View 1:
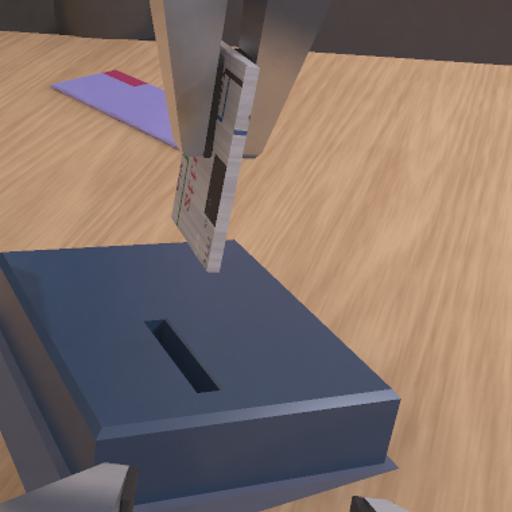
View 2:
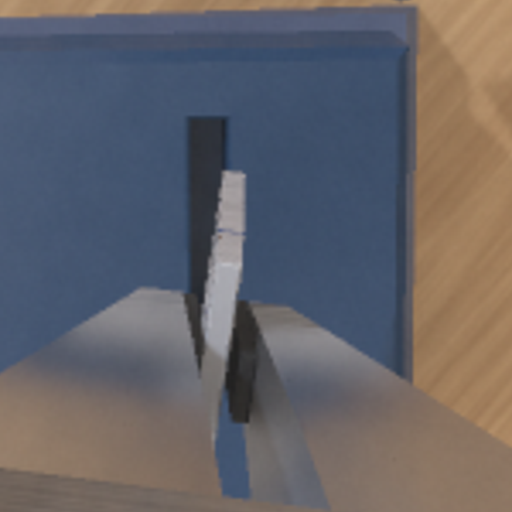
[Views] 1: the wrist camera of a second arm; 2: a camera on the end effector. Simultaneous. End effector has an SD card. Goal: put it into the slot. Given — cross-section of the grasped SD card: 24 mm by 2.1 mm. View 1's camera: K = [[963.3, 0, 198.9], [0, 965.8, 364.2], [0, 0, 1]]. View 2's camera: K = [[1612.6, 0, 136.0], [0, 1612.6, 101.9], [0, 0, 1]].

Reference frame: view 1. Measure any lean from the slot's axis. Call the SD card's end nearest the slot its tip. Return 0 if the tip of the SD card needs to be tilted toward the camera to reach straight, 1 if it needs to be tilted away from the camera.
1
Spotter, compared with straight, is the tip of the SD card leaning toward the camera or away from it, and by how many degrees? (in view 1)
Toward the camera, 3°
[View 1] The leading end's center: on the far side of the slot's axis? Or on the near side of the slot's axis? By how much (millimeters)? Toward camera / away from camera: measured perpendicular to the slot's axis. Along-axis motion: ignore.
far side, 0.3 mm
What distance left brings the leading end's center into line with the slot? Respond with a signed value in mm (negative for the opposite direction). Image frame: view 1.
0.0
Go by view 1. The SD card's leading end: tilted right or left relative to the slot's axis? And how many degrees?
left, 3°
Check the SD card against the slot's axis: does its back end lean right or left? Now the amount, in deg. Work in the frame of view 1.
right, 3°
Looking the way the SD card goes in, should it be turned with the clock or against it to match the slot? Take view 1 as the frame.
Against it
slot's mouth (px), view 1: (180, 352)
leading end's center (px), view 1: (193, 244)
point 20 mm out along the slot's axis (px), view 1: (193, 248)
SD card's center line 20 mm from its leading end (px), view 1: (215, 126)
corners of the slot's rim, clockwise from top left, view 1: (143, 319), (164, 317), (221, 388), (198, 391)
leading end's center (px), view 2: (217, 287)
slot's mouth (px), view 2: (209, 234)
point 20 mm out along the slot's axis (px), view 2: (217, 283)
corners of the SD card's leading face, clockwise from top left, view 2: (223, 170), (245, 173), (210, 400), (189, 397)
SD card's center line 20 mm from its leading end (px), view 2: (211, 355)
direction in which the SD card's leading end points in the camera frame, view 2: [0.07, -0.19, 0.98]
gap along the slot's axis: 20.6 mm
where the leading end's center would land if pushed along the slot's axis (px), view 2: (208, 236)
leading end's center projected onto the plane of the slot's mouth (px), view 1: (180, 351)
